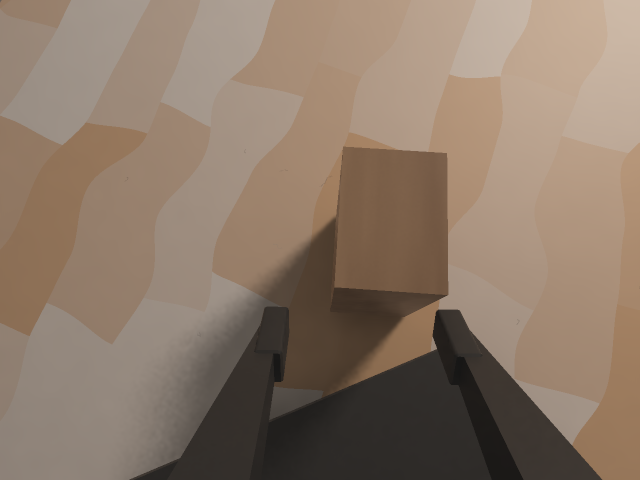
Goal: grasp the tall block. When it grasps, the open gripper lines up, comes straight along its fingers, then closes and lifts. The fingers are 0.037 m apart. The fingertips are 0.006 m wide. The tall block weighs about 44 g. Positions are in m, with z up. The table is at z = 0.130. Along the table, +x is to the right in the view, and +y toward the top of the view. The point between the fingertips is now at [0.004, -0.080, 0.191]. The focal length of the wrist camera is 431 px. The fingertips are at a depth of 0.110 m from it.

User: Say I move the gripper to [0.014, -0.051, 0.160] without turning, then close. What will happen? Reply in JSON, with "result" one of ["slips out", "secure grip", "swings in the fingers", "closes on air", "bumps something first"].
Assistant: {"result": "secure grip"}
